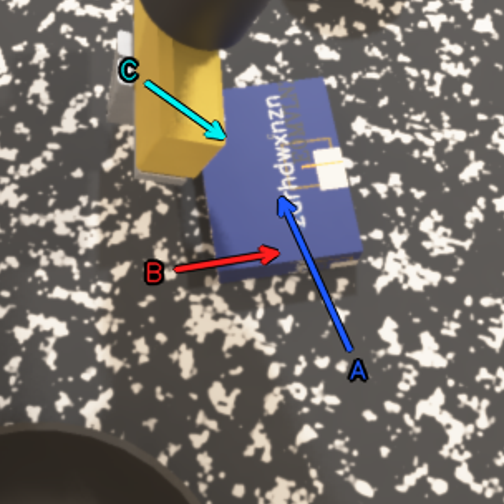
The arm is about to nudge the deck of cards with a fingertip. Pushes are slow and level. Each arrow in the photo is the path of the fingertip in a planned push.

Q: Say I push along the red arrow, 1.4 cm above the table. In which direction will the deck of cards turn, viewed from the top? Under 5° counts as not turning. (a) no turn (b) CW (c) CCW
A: c

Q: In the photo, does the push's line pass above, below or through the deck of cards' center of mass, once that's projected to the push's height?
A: Below it

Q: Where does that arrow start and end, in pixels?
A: From (176, 269) to (275, 253)
